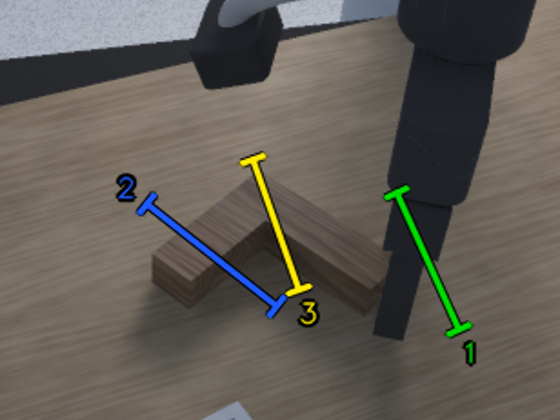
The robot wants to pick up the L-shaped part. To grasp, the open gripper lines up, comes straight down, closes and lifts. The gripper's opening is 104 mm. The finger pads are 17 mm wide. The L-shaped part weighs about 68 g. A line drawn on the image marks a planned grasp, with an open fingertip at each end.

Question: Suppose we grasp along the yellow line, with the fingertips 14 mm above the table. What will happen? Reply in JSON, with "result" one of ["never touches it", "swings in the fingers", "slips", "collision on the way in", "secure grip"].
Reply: {"result": "secure grip"}
